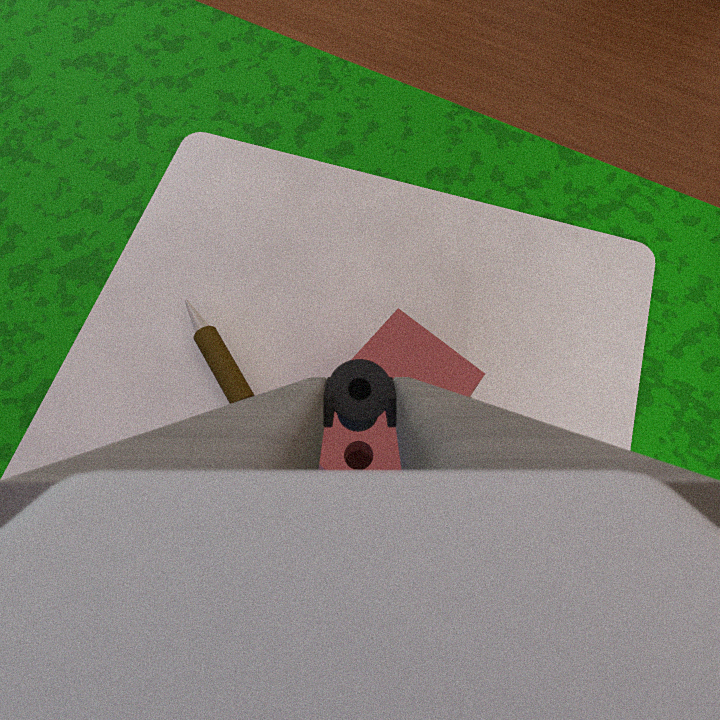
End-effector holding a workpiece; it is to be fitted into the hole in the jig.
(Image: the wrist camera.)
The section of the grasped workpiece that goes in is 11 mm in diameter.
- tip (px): (357, 411)
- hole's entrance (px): (358, 455)
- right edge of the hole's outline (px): (373, 455)
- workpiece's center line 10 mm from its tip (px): (358, 399)
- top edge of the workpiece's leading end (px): (357, 391)
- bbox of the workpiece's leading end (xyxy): [336, 391, 378, 431]
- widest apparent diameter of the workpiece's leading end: 42 px
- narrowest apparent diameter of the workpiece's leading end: 40 px
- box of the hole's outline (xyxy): [343, 440, 373, 470]
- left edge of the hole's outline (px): (343, 455)
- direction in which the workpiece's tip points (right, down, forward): [-0.03, 0.37, 0.93]
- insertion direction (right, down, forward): [0.00, 0.35, 0.94]
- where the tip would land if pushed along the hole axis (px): (358, 461)
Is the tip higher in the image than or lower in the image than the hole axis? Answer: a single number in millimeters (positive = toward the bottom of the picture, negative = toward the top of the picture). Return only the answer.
2.3
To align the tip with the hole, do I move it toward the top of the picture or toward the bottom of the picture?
up
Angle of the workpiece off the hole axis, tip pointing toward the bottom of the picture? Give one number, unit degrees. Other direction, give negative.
1.0
